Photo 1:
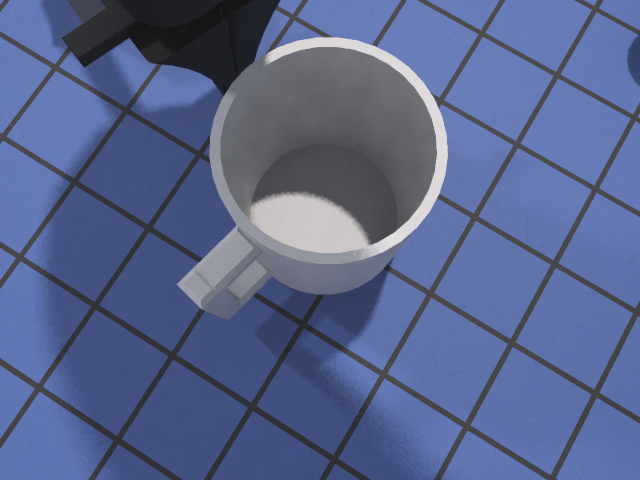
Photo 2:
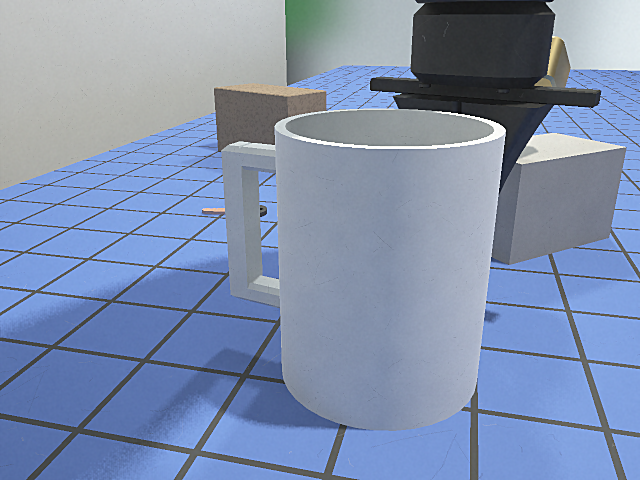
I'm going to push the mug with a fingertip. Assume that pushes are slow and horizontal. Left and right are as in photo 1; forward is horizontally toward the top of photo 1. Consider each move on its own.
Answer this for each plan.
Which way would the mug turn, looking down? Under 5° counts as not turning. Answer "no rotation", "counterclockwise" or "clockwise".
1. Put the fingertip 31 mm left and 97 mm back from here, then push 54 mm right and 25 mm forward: no rotation
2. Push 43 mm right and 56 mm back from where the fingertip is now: clockwise
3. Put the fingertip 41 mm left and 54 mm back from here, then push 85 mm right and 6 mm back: clockwise
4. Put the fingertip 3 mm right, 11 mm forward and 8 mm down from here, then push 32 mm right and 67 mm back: no rotation
